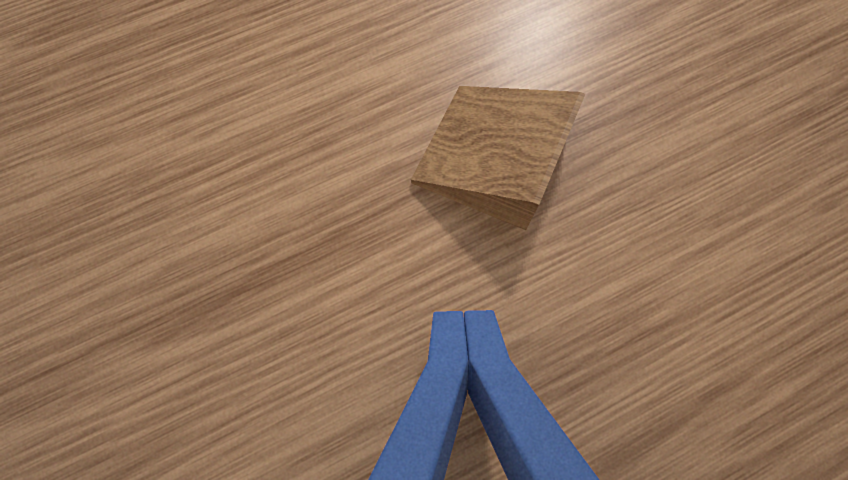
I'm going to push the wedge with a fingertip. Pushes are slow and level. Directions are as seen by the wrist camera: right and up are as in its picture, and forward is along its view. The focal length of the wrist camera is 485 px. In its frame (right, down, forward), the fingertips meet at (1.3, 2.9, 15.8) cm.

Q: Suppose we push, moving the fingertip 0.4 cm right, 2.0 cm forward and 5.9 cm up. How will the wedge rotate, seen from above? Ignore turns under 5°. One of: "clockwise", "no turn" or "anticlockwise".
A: clockwise

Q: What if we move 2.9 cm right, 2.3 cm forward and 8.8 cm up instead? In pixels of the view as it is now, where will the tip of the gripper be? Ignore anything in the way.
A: (535, 81)

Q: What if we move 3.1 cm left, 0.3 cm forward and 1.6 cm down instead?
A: (368, 375)
